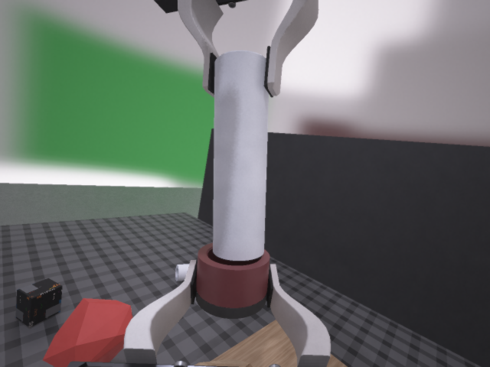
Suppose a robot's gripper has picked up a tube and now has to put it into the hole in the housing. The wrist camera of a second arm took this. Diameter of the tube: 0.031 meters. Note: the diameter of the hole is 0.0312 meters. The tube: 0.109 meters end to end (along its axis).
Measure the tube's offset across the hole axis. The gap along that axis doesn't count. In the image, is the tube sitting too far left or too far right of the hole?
Right
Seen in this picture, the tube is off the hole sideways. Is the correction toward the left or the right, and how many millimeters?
Toward the left, 2.5 mm
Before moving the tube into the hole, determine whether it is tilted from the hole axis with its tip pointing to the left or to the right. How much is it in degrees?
3° right
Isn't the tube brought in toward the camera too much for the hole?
No
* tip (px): (238, 250)
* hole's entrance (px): (234, 253)
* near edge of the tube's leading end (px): (238, 260)
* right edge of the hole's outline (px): (260, 254)
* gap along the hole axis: 1.1 mm
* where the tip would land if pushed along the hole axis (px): (238, 251)
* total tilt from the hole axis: 3°
